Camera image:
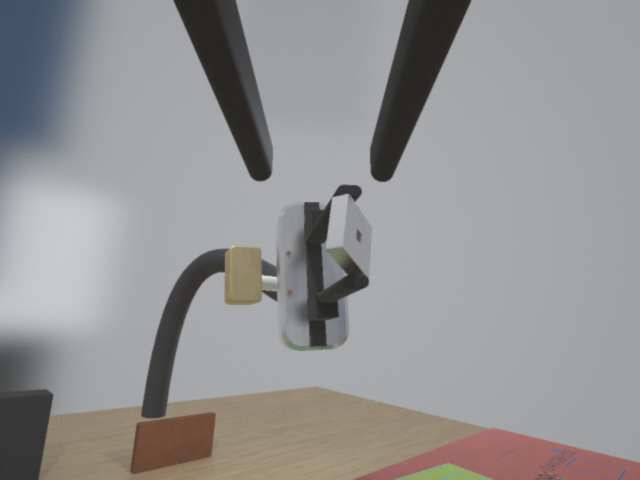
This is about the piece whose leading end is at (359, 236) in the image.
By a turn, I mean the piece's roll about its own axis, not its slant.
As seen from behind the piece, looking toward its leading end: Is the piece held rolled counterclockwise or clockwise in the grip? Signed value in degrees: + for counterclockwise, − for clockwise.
20
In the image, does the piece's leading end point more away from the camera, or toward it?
toward
